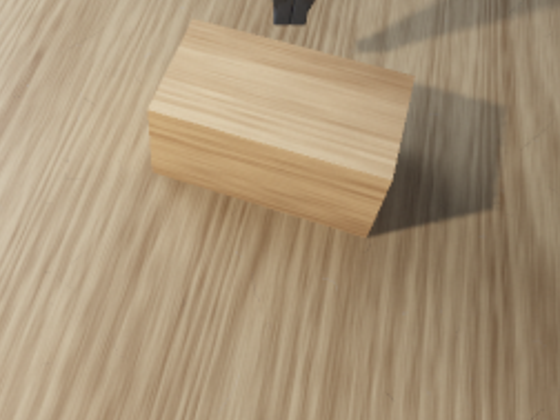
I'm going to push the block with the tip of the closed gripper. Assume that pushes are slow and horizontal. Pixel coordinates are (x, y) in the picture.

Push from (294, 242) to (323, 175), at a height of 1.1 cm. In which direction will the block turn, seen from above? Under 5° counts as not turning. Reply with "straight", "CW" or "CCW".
CCW

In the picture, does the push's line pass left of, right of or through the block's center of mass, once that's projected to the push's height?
Right of it

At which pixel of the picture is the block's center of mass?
(277, 126)

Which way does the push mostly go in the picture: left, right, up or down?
up
